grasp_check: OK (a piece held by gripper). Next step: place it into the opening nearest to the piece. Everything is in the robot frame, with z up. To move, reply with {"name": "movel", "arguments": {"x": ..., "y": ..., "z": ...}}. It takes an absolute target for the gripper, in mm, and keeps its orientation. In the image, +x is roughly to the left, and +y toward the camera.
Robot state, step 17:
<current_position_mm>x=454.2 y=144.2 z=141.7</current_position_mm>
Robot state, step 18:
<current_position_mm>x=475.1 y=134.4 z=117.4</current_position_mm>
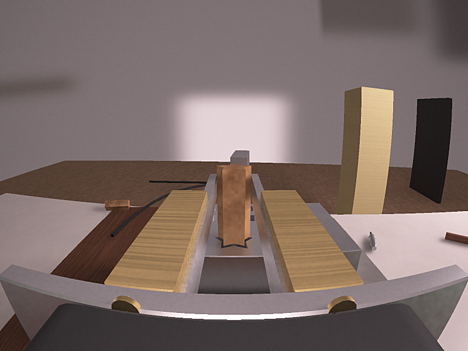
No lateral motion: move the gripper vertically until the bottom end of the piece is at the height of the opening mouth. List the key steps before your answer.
Now at x=475.1 y=134.4 z=117.4
Move by x=0.0 y=0.0 z=-0.1
x: 475.1 + 0.0 = 475.1
y: 134.4 + 0.0 = 134.4
z: 117.4 - 0.1 = 117.3
So: {"name": "movel", "arguments": {"x": 475.1, "y": 134.4, "z": 117.3}}
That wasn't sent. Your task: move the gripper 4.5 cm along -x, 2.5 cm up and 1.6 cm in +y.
{"name": "movel", "arguments": {"x": 430.1, "y": 150.4, "z": 142.4}}
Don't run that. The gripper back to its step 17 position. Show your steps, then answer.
Now at x=475.1 y=134.4 z=117.4
Move by x=-20.9 y=9.8 z=24.3
x: 475.1 - 20.9 = 454.2
y: 134.4 + 9.8 = 144.2
z: 117.4 + 24.3 = 141.7
So: {"name": "movel", "arguments": {"x": 454.2, "y": 144.2, "z": 141.7}}
